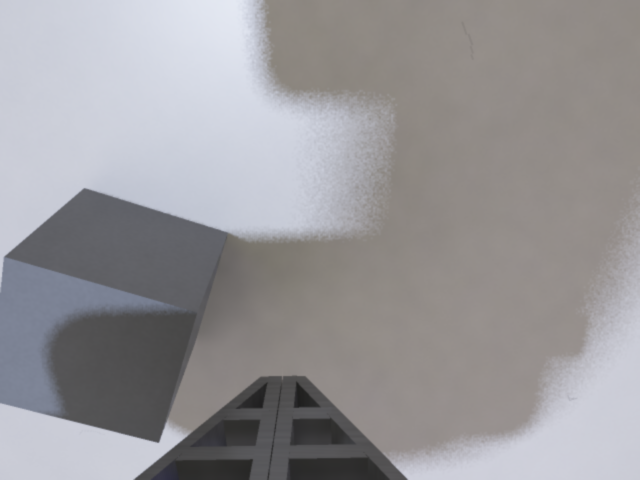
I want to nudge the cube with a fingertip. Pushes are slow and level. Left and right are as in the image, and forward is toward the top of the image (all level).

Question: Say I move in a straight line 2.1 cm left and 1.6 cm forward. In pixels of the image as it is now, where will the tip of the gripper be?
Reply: [163, 321]

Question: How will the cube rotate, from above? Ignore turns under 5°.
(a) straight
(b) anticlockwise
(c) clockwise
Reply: b
